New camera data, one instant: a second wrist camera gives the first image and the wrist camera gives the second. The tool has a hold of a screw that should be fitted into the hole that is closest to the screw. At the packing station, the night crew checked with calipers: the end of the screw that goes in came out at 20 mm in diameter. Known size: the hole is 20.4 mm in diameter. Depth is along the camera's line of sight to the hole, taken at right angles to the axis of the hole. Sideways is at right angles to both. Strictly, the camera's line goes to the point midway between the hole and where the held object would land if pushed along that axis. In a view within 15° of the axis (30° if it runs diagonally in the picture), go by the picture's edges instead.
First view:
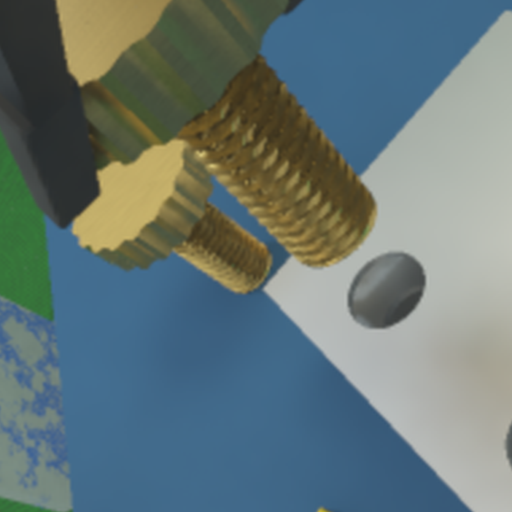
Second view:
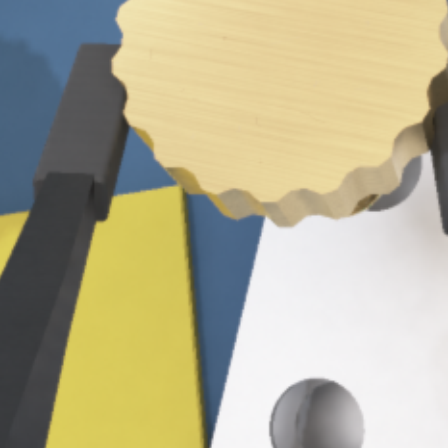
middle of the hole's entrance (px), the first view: [385, 290]
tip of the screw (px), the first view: [335, 229]
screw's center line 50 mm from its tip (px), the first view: [176, 50]
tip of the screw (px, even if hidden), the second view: [338, 169]
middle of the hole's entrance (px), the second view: [375, 164]
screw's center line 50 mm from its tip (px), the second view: [294, 72]
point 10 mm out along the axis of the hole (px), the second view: [364, 155]
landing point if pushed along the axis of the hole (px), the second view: [379, 198]
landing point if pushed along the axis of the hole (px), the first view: [411, 297]
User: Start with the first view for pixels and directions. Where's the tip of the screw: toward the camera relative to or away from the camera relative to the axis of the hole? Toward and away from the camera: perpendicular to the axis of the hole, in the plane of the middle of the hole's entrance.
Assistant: toward
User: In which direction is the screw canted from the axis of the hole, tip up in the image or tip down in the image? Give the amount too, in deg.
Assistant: down, 4.6°
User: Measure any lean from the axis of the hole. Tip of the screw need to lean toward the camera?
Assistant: No
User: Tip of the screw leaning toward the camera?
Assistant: Yes
